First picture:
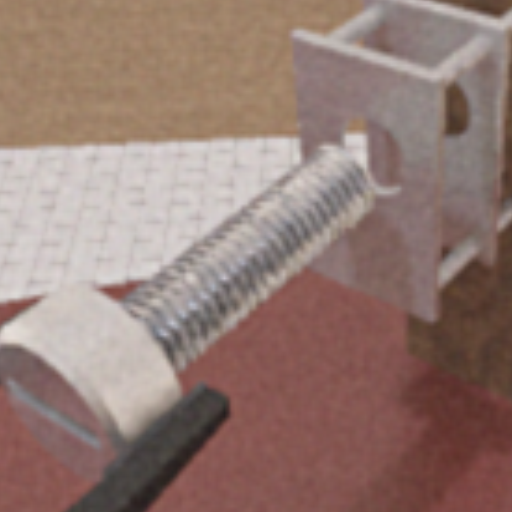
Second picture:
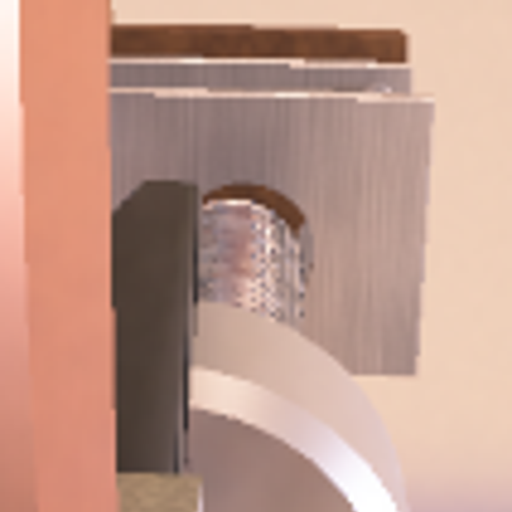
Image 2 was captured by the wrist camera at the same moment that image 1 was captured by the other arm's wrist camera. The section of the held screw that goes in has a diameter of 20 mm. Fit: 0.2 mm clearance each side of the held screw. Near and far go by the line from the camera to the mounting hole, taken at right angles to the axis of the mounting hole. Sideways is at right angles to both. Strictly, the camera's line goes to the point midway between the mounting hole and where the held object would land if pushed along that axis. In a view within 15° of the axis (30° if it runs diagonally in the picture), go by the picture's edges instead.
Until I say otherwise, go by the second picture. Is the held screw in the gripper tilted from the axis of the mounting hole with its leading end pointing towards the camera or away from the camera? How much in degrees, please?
1 degree away

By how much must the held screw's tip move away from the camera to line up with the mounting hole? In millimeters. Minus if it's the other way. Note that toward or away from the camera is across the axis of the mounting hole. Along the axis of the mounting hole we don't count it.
1

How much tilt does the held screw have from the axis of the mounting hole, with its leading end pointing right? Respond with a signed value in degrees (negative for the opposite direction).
2
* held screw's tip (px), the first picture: (343, 180)
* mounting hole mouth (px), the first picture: (371, 157)
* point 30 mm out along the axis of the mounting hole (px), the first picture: (295, 217)
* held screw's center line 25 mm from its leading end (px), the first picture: (276, 234)
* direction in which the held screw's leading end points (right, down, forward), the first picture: [0.62, -0.56, 0.55]
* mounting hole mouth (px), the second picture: (244, 252)
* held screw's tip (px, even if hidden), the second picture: (232, 268)
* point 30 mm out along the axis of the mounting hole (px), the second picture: (240, 324)
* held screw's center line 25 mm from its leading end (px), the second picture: (219, 326)
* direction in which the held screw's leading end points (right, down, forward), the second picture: [0.01, -0.33, 0.94]
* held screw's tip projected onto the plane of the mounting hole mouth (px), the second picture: (234, 246)
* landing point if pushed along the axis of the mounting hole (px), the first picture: (368, 161)

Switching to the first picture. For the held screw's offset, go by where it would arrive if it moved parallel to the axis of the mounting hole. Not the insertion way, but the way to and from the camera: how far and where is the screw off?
2 mm too far from the camera

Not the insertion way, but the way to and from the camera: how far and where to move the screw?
2 mm closer to the camera
